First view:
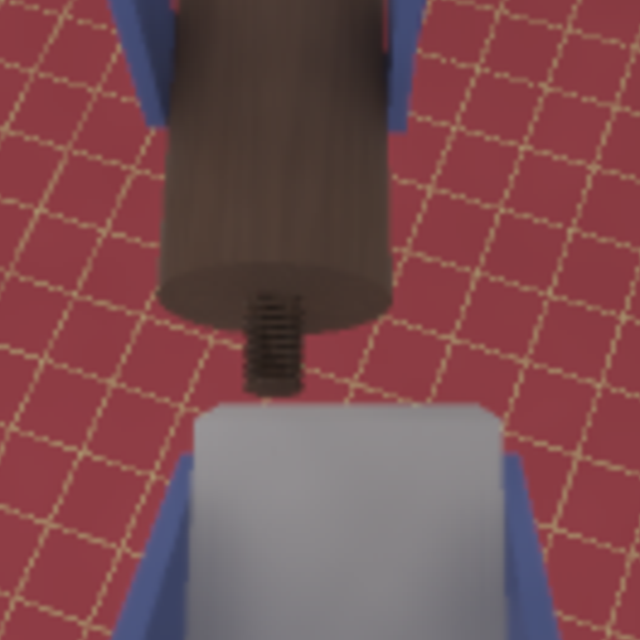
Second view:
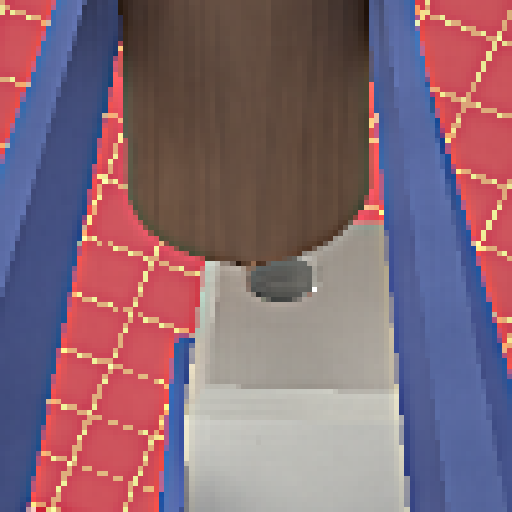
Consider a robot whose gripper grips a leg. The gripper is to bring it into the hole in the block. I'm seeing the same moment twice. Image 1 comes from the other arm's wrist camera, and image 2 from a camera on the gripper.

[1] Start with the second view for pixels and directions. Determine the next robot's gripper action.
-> Tilt the leg's tail end 2° to the far side, pivoting on its tip. Shift the leg 4.1 mm right and 2.6 mm to the far side. Then push it straight in.
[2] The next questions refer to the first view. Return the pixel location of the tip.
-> (273, 390)
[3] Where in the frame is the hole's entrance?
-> (304, 448)
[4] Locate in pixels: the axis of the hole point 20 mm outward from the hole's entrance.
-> (307, 299)
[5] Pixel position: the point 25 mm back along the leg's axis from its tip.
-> (277, 204)
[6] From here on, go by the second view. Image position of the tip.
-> (250, 247)
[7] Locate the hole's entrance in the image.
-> (282, 273)
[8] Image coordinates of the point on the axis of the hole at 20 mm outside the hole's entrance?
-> (281, 148)
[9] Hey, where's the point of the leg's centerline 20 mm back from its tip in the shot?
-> (247, 122)
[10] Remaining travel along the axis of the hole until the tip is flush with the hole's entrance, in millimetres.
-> 6.7 mm
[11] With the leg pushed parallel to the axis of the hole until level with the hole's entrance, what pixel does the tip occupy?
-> (251, 287)
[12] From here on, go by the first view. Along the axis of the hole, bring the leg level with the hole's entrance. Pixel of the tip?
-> (272, 442)
